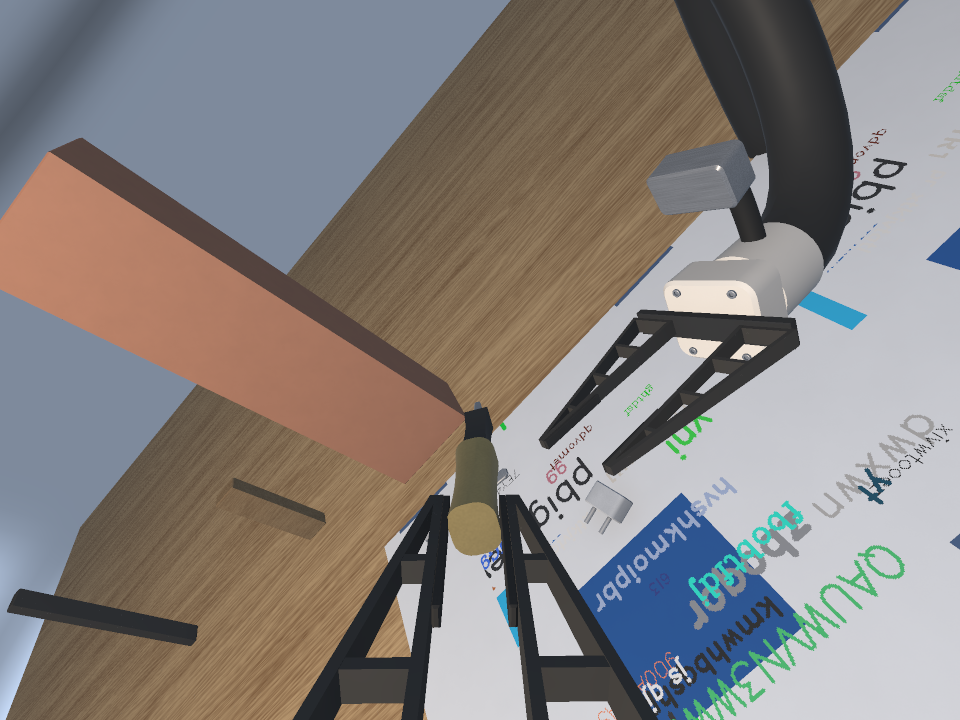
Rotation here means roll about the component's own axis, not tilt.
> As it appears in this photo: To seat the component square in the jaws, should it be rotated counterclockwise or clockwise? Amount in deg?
clockwise, 15°
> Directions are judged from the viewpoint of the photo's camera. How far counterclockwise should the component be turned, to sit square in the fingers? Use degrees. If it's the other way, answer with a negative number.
-15
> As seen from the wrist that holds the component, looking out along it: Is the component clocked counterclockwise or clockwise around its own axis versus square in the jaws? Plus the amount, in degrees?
counterclockwise, 15°
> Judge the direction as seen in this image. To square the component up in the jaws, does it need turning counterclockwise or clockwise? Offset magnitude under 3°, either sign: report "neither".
clockwise
